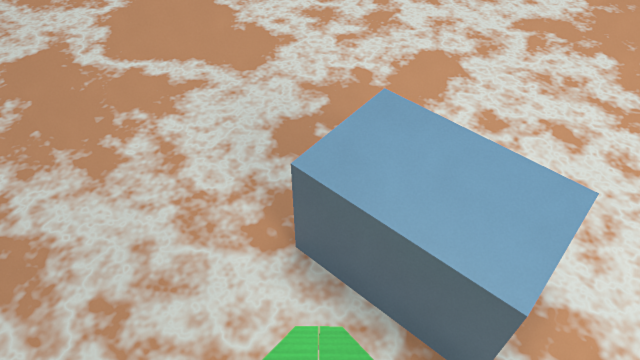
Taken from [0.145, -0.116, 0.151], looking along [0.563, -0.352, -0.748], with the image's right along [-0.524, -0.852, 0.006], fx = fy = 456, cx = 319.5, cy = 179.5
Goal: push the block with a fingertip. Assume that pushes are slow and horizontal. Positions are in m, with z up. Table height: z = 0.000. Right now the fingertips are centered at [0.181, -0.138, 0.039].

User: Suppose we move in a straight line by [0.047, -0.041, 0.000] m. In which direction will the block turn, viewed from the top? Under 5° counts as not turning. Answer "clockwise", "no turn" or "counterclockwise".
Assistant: clockwise

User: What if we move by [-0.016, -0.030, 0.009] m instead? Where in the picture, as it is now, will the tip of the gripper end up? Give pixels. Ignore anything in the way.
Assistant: [463, 331]

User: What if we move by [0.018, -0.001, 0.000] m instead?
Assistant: [286, 297]
